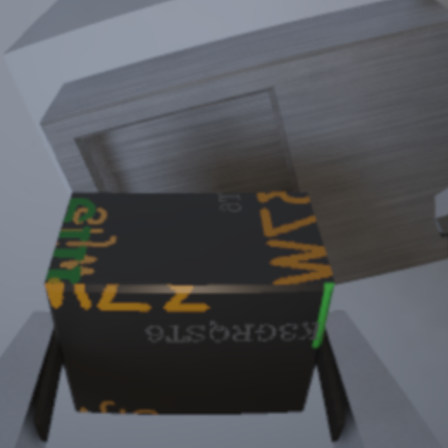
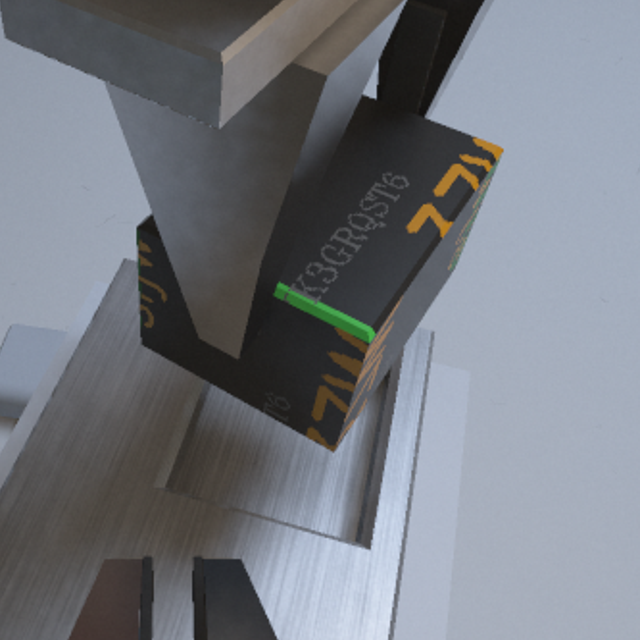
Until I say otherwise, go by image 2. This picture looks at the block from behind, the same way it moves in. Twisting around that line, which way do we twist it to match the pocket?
Counterclockwise.
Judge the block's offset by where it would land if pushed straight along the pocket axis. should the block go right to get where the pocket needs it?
yes
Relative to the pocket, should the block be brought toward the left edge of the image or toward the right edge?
It should be brought toward the right edge.
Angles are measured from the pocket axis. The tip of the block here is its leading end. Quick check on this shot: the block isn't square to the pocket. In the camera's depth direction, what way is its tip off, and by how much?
Away from the camera, 3°
